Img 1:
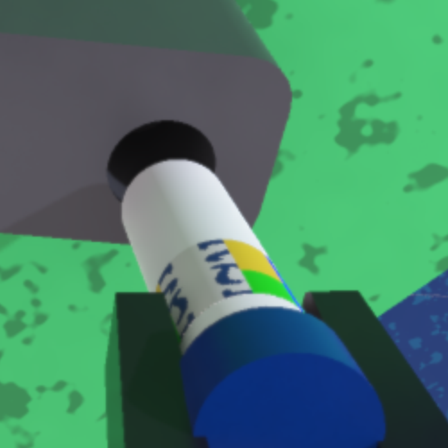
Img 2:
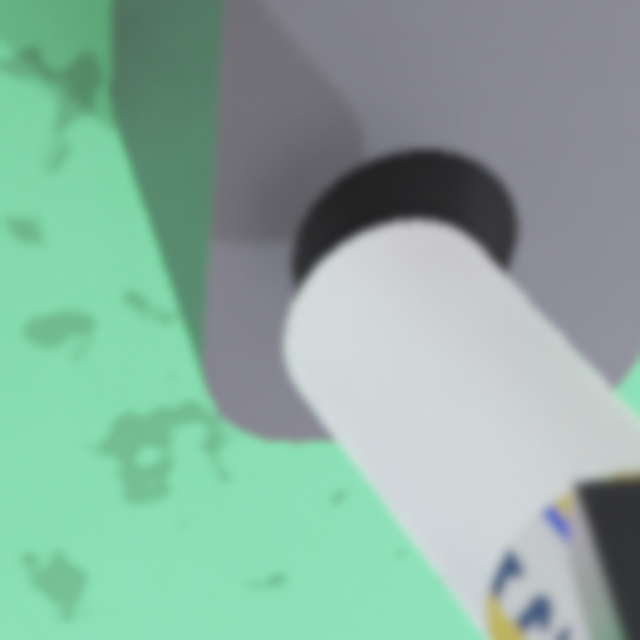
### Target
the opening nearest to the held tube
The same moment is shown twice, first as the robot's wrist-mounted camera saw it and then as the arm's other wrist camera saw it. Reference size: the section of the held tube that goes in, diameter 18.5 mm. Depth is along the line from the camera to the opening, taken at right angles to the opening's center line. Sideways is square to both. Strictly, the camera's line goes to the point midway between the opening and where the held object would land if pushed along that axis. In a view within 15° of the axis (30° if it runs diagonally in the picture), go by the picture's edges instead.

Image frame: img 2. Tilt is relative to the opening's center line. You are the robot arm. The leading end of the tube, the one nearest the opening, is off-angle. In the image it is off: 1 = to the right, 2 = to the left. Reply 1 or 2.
2
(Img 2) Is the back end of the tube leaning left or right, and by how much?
Right, 10°
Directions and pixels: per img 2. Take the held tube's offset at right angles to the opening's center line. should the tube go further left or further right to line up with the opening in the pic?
further right
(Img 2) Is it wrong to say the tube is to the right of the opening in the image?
Yes
